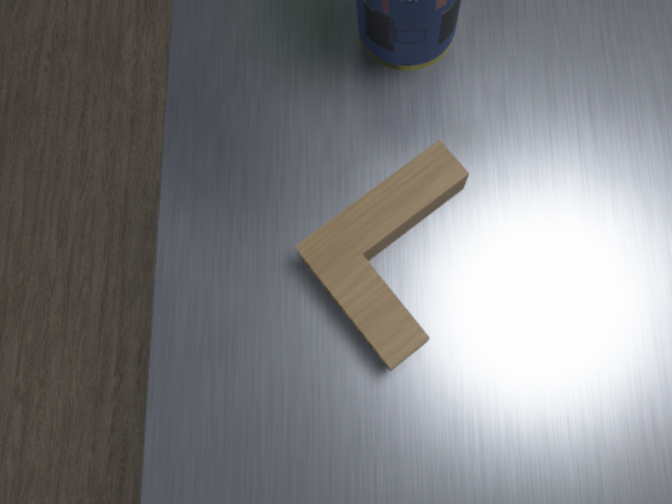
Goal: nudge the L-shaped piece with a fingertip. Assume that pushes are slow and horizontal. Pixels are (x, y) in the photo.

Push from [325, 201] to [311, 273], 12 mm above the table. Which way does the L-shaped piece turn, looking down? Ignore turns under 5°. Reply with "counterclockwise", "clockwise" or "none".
counterclockwise
